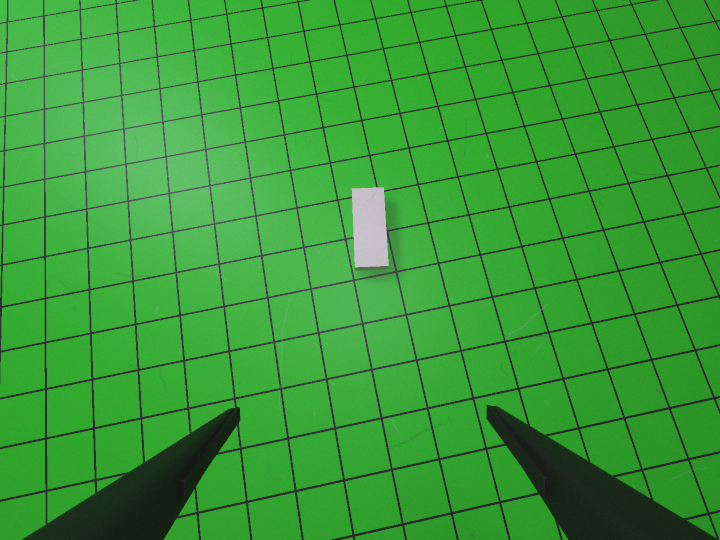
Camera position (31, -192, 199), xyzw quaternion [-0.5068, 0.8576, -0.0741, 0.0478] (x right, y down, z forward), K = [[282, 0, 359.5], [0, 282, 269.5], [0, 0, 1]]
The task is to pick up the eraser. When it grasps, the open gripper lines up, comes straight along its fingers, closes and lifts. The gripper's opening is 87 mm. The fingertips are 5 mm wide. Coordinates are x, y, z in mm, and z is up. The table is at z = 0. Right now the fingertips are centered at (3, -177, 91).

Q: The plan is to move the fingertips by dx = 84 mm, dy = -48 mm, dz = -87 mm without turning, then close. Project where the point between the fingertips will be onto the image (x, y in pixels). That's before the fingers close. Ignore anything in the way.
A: (364, 229)

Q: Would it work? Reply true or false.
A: true
